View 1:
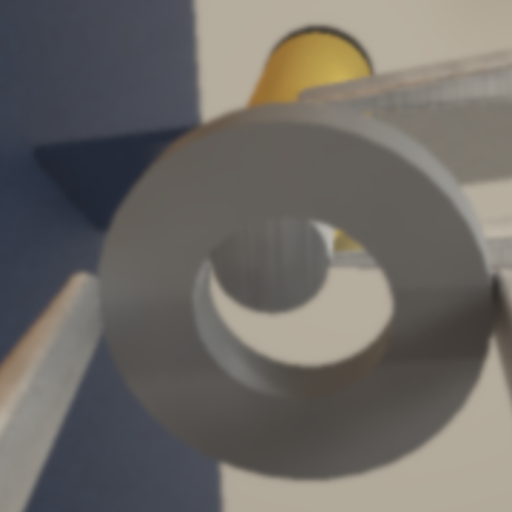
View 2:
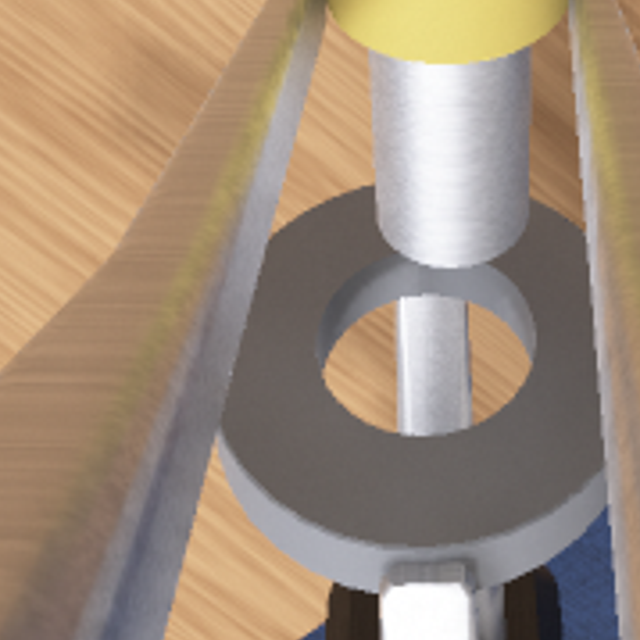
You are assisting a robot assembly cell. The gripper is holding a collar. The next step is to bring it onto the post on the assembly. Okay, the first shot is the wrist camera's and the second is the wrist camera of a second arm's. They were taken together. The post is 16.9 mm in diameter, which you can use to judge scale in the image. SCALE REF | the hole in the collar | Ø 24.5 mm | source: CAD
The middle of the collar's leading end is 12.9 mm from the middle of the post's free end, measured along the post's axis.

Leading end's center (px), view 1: [302, 281]
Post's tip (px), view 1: [269, 260]
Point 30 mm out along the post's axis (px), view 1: [238, 374]
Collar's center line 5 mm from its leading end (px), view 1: [296, 299]
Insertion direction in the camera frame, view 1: [0.02, -0.31, 0.95]
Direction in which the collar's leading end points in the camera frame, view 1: [0.08, -0.31, 0.95]
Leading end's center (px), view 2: [426, 335]
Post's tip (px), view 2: [452, 209]
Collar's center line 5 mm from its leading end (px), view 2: [427, 365]
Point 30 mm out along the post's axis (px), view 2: [456, 397]
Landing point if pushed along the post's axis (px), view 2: [423, 249]
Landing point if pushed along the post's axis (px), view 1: [310, 239]
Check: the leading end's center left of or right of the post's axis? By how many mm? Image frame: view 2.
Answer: 3.3 mm left
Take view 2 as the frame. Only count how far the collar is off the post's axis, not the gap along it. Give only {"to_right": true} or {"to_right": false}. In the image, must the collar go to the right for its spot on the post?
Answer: {"to_right": true}
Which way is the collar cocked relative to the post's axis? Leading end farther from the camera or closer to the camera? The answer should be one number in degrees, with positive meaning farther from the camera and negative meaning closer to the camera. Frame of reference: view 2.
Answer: -3
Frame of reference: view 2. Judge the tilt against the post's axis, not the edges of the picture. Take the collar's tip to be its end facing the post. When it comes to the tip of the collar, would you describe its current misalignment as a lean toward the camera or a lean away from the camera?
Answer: Toward
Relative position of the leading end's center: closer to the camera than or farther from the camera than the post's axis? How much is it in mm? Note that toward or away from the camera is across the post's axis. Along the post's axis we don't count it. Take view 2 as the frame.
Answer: 5.8 mm closer
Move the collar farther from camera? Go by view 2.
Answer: Yes
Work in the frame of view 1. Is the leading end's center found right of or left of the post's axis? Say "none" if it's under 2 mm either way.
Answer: Right
